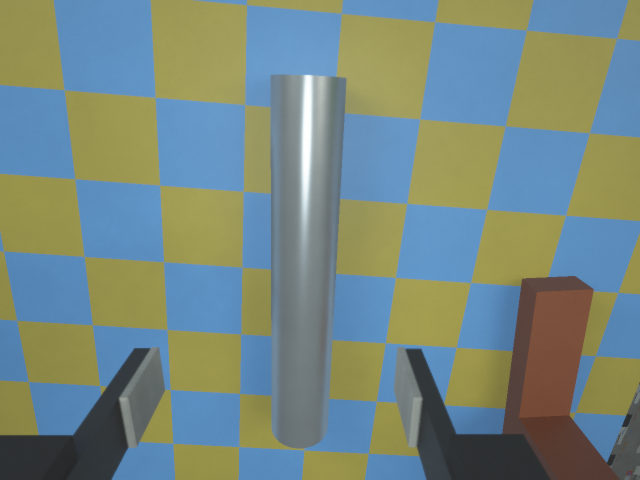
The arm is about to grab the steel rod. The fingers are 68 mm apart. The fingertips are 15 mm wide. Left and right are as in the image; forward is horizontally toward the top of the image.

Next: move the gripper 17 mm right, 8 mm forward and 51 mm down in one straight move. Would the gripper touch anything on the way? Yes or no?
No
